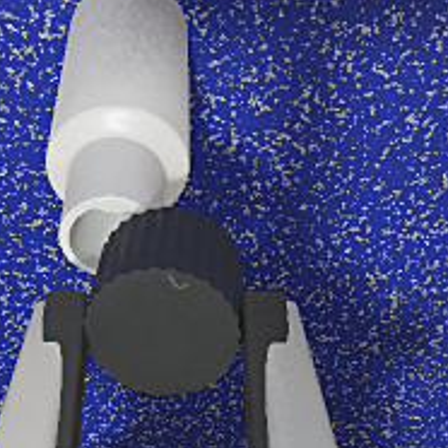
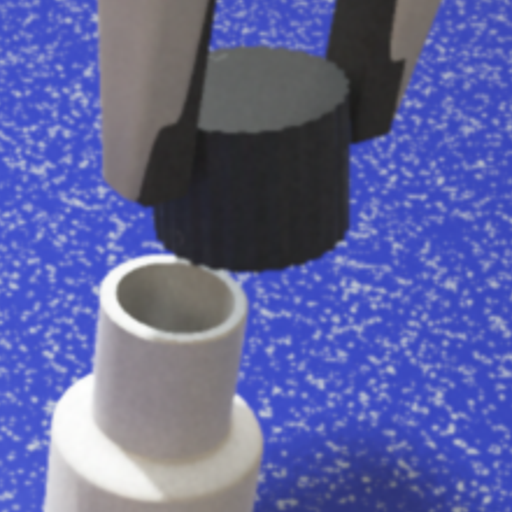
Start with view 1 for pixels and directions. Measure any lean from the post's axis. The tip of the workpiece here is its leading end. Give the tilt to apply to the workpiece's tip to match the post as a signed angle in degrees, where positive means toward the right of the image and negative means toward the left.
-5°
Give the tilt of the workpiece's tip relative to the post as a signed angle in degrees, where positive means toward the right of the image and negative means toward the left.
+5°
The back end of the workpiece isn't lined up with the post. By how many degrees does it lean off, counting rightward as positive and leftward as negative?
-5°
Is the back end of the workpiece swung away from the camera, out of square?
No
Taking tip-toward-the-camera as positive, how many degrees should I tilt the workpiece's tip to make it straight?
8 degrees
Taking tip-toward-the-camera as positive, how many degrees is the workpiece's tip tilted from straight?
-8 degrees
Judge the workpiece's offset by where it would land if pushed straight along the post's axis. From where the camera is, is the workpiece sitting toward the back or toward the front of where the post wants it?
front
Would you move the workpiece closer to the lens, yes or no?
No
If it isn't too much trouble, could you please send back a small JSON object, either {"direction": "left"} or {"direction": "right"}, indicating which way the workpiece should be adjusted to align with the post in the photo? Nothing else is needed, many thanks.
{"direction": "left"}
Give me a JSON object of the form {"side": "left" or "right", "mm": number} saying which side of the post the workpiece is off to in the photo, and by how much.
{"side": "right", "mm": 11.3}
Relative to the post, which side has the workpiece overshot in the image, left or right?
Right
